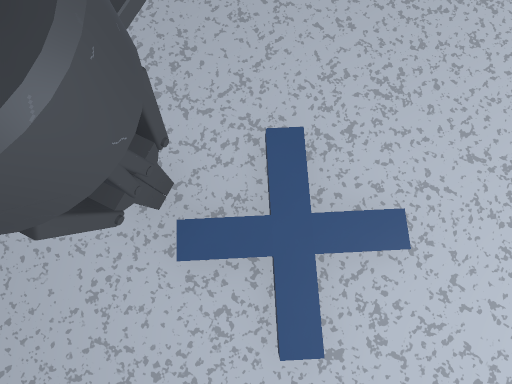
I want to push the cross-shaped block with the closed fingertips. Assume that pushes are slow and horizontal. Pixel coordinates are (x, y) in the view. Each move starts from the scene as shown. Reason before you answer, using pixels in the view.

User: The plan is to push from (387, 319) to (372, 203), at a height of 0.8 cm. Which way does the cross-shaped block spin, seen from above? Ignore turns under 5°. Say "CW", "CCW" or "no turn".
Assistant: Center of mass: (291, 235)
Looking along the push, its line passes 4.9 cm right of the center of mass.
Pushing on the right turns it counterclockwise.
Answer: CCW

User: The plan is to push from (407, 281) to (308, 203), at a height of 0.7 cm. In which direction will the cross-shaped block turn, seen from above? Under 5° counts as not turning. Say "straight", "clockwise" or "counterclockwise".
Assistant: Center of mass: (291, 235)
Looking along the push, its line passes 2.1 cm right of the center of mass.
Pushing on the right turns it counterclockwise.
Answer: counterclockwise

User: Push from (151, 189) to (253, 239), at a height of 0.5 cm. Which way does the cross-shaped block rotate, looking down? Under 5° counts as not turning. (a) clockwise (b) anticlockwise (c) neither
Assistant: Center of mass: (291, 235)
Looking along the push, its line passes 1.2 cm right of the center of mass.
Pushing on the right turns it counterclockwise.
Answer: b

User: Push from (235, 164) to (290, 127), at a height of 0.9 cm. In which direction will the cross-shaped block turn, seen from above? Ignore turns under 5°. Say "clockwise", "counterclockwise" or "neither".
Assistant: Center of mass: (291, 235)
Looking along the push, its line passes 5.3 cm left of the center of mass.
Pushing on the left turns it clockwise.
Answer: clockwise

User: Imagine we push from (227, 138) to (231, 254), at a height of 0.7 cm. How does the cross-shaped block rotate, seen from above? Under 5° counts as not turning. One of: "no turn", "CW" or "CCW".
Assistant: Center of mass: (291, 235)
Looking along the push, its line passes 3.5 cm right of the center of mass.
Pushing on the right turns it counterclockwise.
Answer: CCW
